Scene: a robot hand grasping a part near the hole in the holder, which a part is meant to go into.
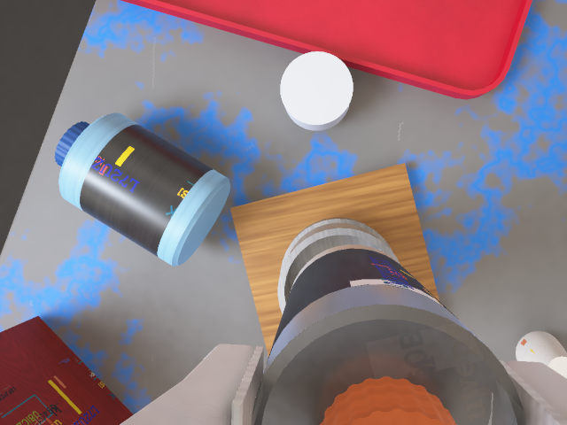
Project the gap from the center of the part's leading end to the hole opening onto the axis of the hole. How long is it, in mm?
Can't tell exactly when looking along the axis: roughly 20 to 42 mm. A side view would settle it.
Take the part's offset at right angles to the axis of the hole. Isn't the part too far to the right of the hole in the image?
Yes
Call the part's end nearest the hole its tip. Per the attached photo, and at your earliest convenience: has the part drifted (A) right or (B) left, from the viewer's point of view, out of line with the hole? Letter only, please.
A
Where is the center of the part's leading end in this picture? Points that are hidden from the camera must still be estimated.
x=352, y=307
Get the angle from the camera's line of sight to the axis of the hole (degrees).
12
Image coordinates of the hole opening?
x=341, y=292
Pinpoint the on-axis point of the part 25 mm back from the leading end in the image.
x=357, y=326
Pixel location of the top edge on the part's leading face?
x=352, y=249
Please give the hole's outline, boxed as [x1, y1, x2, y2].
[284, 235, 399, 348]
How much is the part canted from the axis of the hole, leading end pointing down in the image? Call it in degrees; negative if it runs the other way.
0
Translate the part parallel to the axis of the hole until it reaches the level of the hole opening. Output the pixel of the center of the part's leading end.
x=348, y=290
